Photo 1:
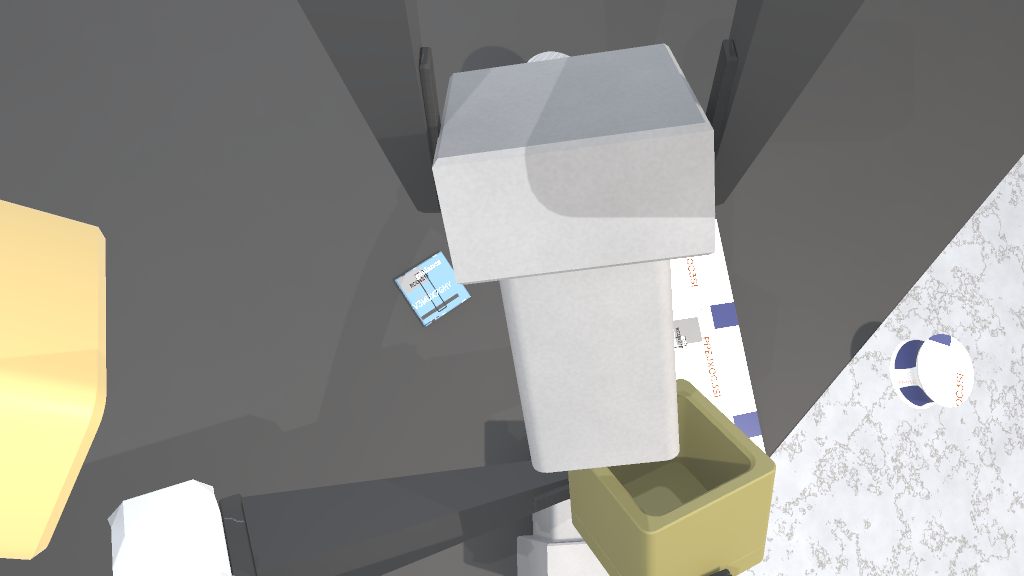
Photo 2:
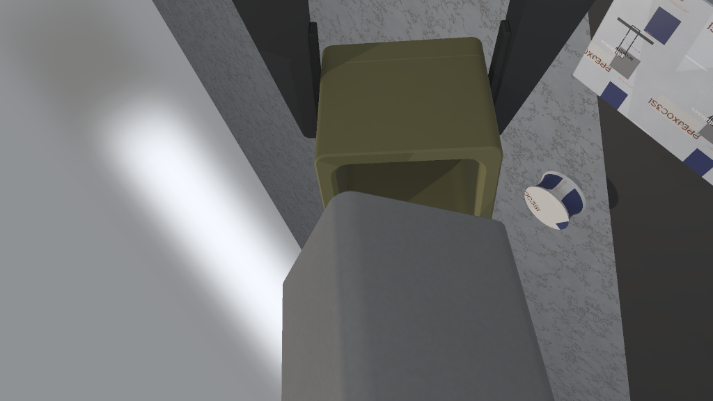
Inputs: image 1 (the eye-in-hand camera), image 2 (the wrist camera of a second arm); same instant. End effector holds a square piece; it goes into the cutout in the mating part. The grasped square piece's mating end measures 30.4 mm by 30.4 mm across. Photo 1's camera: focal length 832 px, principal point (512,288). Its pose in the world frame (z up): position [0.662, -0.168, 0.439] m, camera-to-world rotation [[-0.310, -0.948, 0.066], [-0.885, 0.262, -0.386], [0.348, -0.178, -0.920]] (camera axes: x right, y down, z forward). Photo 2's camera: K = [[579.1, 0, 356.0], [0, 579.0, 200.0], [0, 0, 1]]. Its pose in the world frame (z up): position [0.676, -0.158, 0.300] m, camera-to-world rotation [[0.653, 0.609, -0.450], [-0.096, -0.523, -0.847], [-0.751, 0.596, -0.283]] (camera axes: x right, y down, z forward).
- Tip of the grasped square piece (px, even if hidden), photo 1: (600,420)
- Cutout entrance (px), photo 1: (666,448)
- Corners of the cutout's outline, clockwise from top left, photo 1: (581,433), (680,388), (757,463), (651,517)
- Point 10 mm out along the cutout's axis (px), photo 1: (667,419)
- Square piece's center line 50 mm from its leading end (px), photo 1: (577,219)
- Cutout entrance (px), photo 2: (408,208)
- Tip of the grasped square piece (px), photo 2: (388,253)
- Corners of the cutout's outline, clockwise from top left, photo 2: (333,168), (483,161), (471,243), (347,247)
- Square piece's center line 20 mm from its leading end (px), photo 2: (402,364)
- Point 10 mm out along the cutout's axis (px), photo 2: (410,246)
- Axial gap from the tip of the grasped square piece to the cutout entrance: 25.0 mm
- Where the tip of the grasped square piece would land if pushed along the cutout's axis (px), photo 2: (385,146)
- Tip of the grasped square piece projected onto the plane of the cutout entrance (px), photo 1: (603,495)
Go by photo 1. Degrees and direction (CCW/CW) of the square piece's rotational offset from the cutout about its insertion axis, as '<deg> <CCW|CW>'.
27 CW
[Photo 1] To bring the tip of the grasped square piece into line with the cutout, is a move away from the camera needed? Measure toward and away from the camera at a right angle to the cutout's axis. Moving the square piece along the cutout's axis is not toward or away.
Yes
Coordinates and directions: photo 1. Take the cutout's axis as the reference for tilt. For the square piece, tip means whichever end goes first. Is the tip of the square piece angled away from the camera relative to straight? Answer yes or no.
no
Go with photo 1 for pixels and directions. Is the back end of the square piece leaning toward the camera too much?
No
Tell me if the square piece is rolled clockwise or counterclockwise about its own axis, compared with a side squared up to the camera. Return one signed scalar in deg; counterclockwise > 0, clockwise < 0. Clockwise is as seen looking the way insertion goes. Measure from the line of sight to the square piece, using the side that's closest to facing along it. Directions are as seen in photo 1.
+1
